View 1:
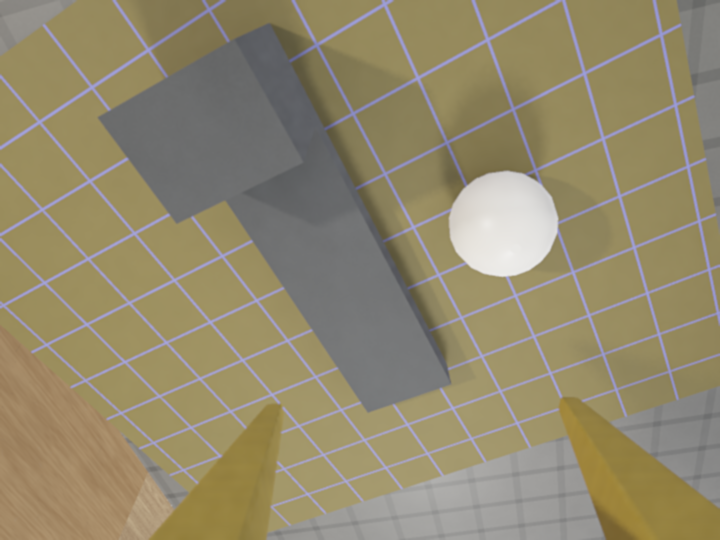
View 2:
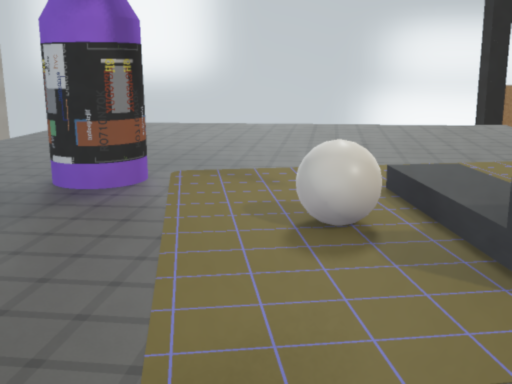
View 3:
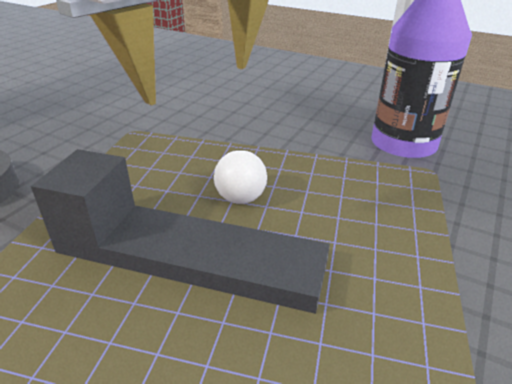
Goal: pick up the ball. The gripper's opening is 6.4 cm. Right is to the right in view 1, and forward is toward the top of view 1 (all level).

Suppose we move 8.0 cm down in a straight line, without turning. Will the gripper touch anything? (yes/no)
yes
